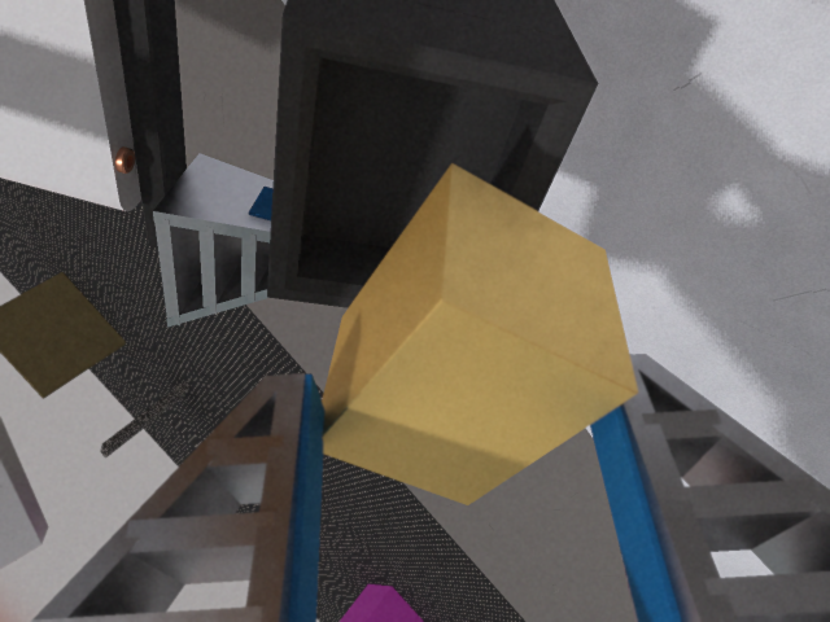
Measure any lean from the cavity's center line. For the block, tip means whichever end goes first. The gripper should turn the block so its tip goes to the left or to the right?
So the tip goes to the left.
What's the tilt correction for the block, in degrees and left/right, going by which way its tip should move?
6.3° left
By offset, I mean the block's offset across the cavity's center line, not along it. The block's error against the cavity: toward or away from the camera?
Away
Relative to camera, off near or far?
Far
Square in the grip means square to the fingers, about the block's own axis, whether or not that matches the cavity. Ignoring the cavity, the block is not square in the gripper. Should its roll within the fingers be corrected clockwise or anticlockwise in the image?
Anticlockwise
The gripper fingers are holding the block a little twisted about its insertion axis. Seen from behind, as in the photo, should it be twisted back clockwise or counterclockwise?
Counterclockwise
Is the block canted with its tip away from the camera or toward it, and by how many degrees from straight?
Tip away from the camera, 2.3°
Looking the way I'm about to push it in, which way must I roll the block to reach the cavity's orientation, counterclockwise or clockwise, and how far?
Counterclockwise, 17.0°.
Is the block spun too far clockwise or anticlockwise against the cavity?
clockwise
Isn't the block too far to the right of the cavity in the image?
Yes
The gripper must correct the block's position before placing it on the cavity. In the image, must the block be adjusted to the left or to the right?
To the left
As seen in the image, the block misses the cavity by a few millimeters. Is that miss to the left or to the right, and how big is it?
To the right, 8 mm
